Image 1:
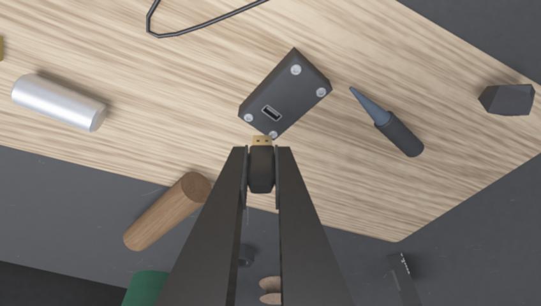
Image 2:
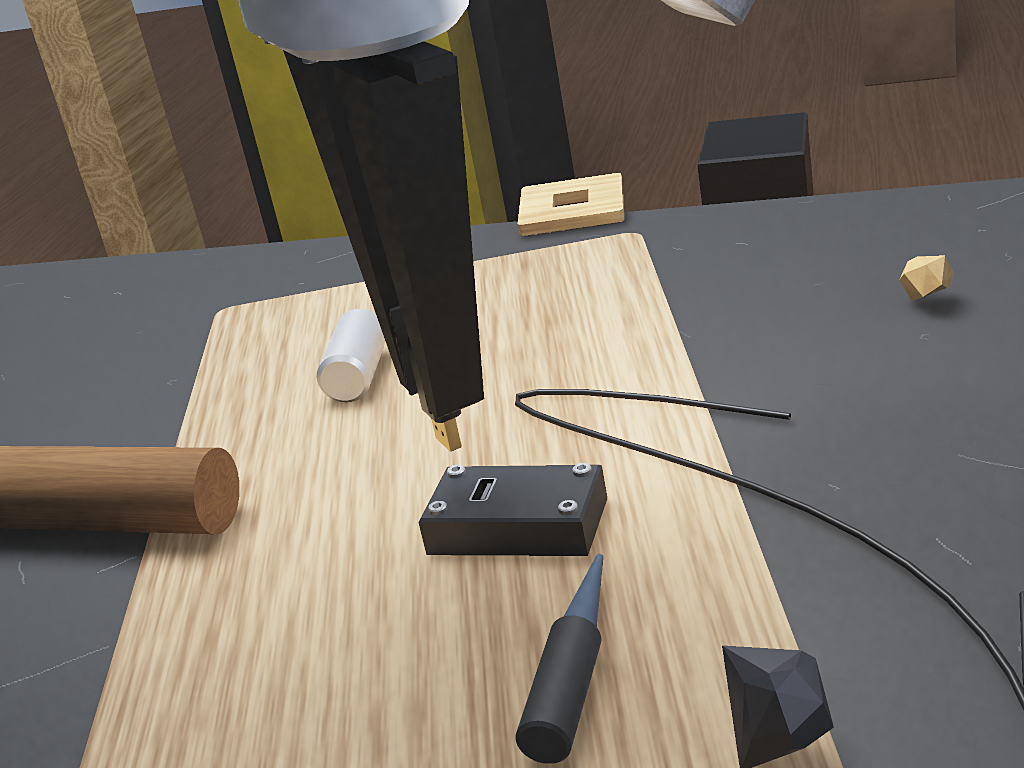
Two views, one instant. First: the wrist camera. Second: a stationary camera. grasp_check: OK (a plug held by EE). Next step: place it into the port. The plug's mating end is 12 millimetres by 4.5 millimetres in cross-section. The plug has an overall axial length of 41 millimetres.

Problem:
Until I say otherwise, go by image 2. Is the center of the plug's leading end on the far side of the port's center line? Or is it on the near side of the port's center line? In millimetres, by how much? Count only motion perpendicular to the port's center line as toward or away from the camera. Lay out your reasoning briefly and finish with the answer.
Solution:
Image 2: leading end at [449, 443], port at [482, 489]
Image 1: leading end at [262, 137], port at [271, 113]
Let g be the gap along the axis, d the offset away from image 2's camera, and s the offset to the right in image 2
s ≈ -7.7 mm
In image 2 it looks 17.4 mm out along the axis: 0.85 g + 0.52 d = 17.4
In image 1 it looks -5.9 mm across the axis (right is positive): -0.94 d + 0.33 s = -5.9
Solving: g = 18.3 mm, d = 3.6 mm
Answer: Far side, 3.6 mm

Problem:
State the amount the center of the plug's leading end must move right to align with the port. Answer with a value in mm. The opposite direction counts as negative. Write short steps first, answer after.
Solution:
Leading end at [449, 443], port at [482, 489]
Gap along the axis ≈ 18.3 mm
Pushed straight in, it lands at [459, 489]
Its miss has a component of 22.8 px left
Scale that way ≈ 2.98 px/mm
Offset = 22.8 / 2.98 = 7.7 mm
Answer: 7.7

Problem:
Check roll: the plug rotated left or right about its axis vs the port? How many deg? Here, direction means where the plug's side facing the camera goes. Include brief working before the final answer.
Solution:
Across its leading end, its midline runs from [442, 445] to [455, 440]
Matched to the port, that would run from [442, 443] to [455, 442]
So it's rolled about 41° right
Answer: Right, 41°
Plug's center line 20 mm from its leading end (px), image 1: [261, 159]
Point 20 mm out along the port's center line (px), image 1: [271, 131]
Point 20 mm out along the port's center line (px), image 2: [471, 438]
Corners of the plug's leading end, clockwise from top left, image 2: [435, 438], [447, 433], [462, 447], [450, 452]
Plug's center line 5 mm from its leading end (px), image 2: [446, 430]
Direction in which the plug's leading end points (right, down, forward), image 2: [0.18, 0.87, 0.47]
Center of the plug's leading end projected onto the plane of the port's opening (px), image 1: [263, 120]
